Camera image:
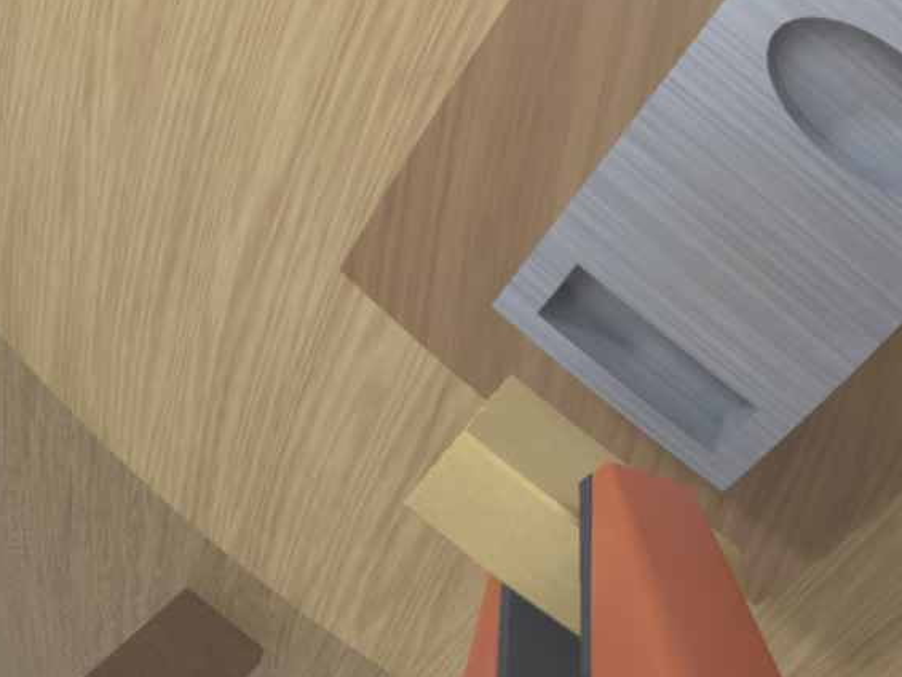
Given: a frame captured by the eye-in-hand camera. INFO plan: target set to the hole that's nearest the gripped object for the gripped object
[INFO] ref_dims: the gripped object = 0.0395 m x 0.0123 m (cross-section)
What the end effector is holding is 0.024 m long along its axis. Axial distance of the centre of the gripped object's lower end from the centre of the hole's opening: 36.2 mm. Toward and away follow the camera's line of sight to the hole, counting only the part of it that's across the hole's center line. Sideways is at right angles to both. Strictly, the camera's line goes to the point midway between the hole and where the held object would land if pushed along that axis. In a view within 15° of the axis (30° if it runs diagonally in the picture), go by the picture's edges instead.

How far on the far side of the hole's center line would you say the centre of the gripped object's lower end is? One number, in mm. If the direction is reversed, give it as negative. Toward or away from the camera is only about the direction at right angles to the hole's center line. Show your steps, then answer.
Leading end at (599, 494), hole at (646, 362)
Gap along the axis ≈ 36.2 mm
Pushed straight in, it lands at (661, 375)
Its miss has a component of 4.6 px away from the camera
Scale that way ≈ 4.91 px/mm
Offset = 4.6 / 4.91 = 0.9 mm
Answer: 0.9

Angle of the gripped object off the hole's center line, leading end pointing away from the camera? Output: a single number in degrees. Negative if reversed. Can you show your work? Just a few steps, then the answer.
Leading end at (599, 494)
20 mm back along its center line: (580, 562)
If it were straight, that would be at (547, 588)
The difference has a component of 32.3 px towards the camera
At about 5.78 px/mm, that's 32.3 / 5.78 = 5.6 mm
Its back end leans asin(5.6 / 20) = 16° that way, so its leading end points away from the camera
Answer: 16

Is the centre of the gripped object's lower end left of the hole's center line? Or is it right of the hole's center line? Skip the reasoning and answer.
right

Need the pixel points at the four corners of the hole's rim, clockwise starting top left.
(577, 263), (758, 409), (711, 453), (536, 313)

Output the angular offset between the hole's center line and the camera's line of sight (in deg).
31°
